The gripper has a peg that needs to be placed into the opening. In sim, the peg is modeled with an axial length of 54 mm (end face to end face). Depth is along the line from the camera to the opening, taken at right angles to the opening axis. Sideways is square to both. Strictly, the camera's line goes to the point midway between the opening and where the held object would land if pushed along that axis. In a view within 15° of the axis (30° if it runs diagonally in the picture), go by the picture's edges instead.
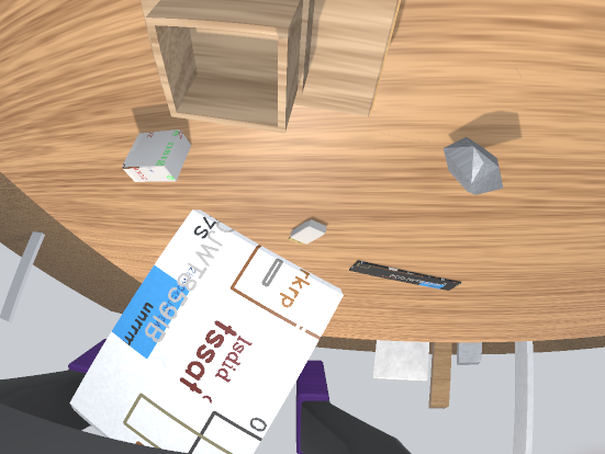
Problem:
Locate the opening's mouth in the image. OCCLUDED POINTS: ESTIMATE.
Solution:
x=219, y=78
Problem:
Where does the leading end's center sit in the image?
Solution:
x=272, y=269
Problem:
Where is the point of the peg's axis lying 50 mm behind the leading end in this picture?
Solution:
x=172, y=434
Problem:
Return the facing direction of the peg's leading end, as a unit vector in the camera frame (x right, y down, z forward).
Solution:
[0.46, -0.77, 0.43]
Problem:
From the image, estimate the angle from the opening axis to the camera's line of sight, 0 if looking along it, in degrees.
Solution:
46°
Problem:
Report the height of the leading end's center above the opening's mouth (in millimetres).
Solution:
55 mm
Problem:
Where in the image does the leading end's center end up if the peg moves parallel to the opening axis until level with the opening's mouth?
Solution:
x=307, y=113
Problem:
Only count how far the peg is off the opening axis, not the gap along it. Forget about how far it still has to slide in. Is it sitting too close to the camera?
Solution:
No
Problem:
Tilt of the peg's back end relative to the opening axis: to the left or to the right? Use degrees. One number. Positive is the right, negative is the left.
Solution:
-17
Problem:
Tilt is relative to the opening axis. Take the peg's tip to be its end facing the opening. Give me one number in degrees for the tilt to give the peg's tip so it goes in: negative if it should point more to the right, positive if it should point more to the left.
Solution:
+17°
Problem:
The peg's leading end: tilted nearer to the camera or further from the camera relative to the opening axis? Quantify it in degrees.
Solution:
nearer, 12°
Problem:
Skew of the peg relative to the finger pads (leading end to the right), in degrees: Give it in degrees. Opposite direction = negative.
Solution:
27
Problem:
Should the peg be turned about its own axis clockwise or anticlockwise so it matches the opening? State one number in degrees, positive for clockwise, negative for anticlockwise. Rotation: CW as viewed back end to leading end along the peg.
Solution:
-1
